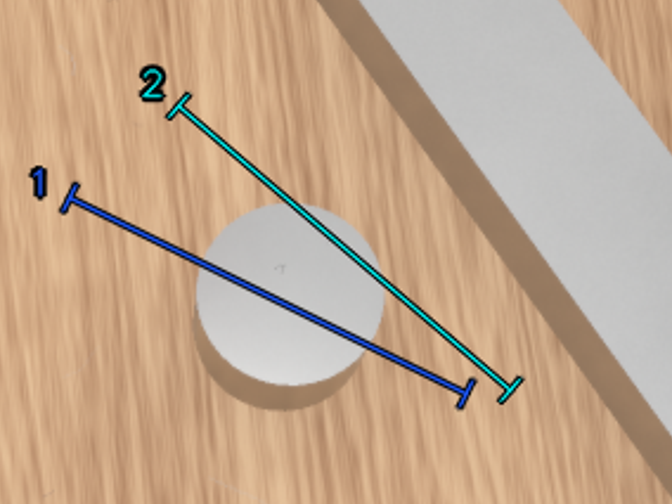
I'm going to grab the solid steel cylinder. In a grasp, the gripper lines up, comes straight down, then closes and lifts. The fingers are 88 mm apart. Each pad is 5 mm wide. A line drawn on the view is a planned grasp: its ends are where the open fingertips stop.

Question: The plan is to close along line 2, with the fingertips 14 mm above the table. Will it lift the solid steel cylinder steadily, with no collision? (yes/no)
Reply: no
